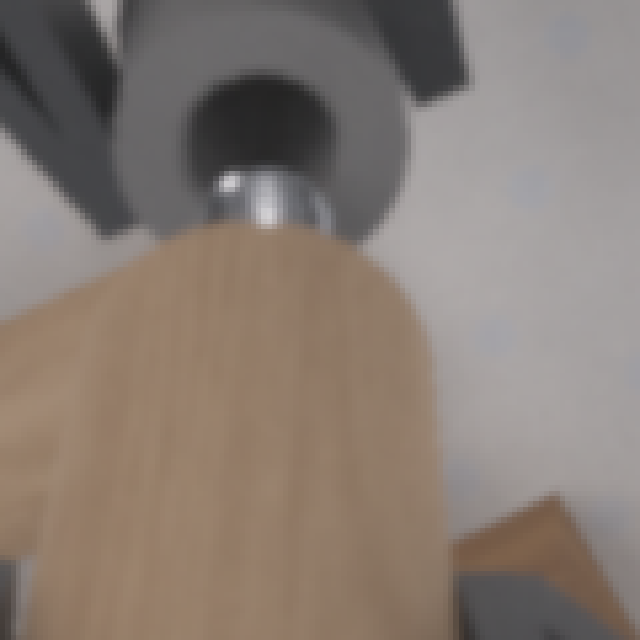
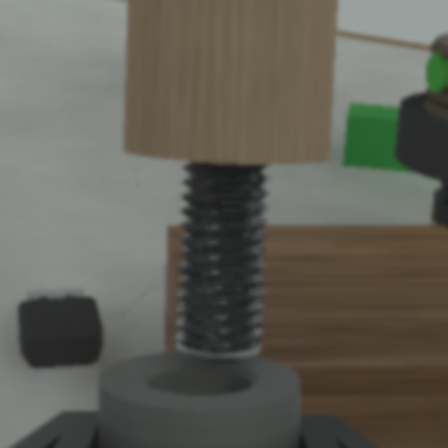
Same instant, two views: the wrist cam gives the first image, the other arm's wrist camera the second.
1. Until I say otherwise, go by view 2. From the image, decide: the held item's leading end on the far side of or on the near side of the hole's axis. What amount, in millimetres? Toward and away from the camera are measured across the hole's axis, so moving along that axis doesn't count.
5.1 mm to the far side
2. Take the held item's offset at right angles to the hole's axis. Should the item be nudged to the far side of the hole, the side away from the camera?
No
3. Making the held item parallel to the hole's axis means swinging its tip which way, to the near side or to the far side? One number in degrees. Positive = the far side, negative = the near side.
-1
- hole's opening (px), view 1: (261, 148)
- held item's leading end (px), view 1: (265, 226)
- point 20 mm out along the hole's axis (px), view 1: (260, 276)
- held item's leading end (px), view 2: (218, 349)
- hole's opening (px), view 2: (199, 377)
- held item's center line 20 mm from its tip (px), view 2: (225, 172)
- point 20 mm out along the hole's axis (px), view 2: (202, 193)
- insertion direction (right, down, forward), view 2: [-0.02, 0.99, 0.11]
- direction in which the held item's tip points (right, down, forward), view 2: [-0.04, 0.99, 0.12]
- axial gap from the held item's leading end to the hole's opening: 1.8 mm
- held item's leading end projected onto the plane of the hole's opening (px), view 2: (218, 364)
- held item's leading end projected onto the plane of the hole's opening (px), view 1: (266, 216)
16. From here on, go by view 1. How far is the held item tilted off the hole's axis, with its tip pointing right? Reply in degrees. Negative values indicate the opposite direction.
1
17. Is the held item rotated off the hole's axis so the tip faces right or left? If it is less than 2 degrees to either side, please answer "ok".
ok
